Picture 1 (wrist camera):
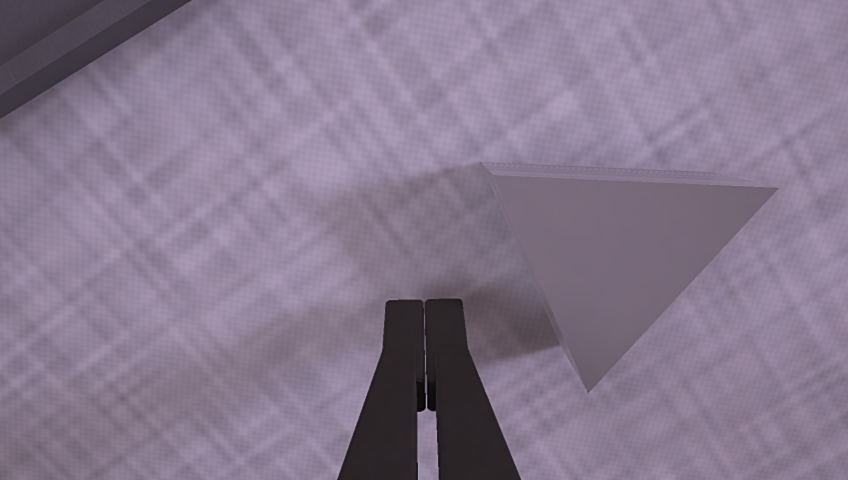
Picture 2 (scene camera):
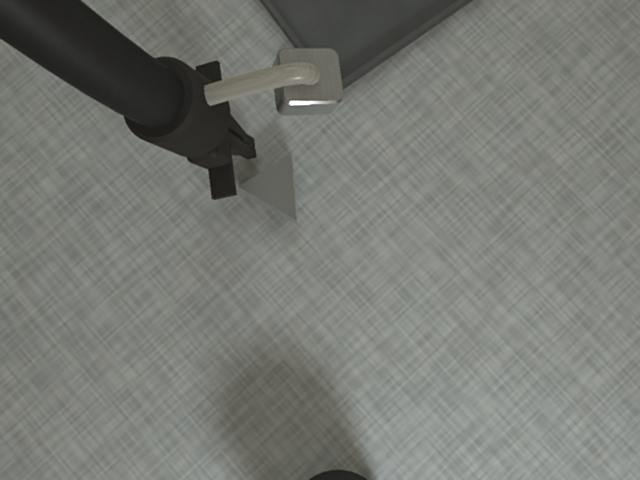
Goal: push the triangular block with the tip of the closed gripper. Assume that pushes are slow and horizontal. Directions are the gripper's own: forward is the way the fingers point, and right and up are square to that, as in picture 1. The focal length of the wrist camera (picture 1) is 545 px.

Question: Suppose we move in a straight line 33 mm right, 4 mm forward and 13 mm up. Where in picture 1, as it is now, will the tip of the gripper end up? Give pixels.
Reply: (564, 254)

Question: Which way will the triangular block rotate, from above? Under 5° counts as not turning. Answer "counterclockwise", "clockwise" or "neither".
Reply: neither

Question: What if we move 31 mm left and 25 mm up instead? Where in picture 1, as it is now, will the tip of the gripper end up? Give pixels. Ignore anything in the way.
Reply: (277, 228)

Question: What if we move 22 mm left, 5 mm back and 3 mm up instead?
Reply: (328, 320)
